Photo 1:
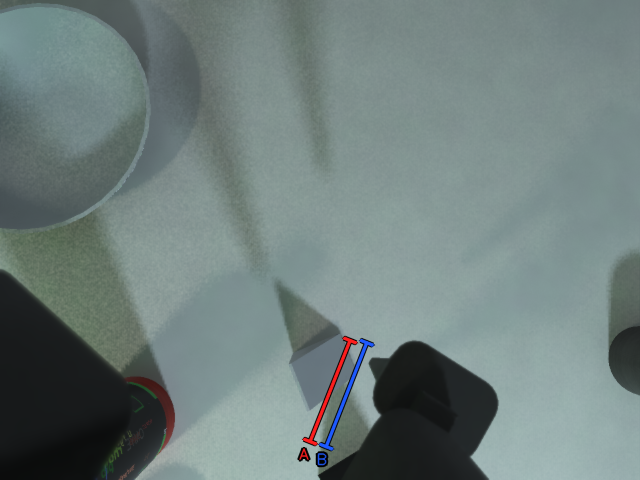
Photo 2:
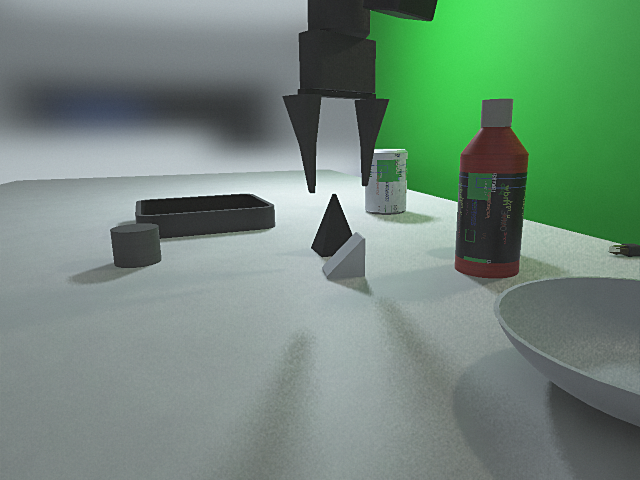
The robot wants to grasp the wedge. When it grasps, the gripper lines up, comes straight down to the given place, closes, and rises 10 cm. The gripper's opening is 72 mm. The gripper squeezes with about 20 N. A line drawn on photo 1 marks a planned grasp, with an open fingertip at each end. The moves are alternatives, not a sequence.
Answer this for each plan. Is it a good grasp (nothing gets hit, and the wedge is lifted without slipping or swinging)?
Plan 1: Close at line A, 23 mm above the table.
No.
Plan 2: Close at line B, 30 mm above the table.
No.
